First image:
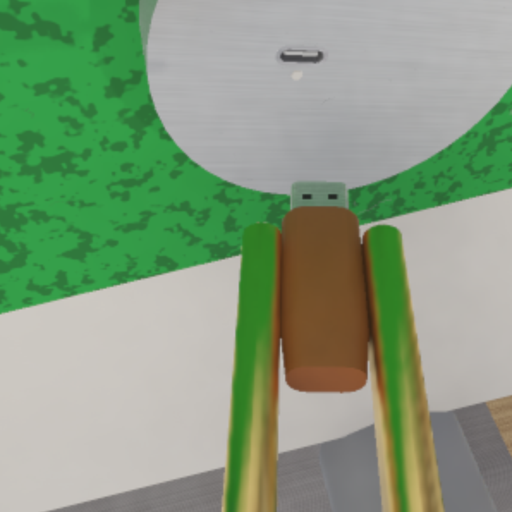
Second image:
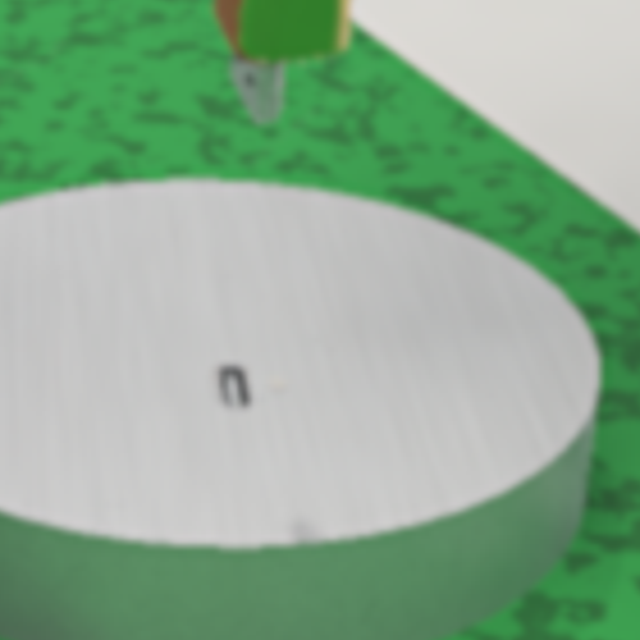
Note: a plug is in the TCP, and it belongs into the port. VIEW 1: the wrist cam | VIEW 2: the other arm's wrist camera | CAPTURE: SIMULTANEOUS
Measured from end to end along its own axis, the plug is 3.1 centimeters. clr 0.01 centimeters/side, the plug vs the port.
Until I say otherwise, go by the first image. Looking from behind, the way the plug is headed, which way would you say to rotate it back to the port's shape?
Clockwise.
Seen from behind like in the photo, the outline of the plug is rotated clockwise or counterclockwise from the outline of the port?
counterclockwise
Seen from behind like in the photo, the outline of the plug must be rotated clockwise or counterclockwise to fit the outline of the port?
clockwise
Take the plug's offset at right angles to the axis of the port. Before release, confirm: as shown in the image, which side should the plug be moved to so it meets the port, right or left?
Right
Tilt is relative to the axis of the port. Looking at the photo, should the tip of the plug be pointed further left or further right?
It should be pointed further left.
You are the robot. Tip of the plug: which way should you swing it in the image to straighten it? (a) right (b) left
b
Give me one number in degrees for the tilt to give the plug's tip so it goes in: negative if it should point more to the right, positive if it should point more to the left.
+13.0°
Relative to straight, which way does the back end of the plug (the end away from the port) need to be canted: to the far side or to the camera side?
Far side
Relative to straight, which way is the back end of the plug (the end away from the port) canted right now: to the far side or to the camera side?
Camera side
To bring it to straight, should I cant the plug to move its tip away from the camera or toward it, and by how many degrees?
Tip toward the camera, 7.7°
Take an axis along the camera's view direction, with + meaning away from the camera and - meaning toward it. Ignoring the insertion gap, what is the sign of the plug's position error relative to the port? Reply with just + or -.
-
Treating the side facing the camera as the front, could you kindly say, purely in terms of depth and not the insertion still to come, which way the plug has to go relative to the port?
Toward the back
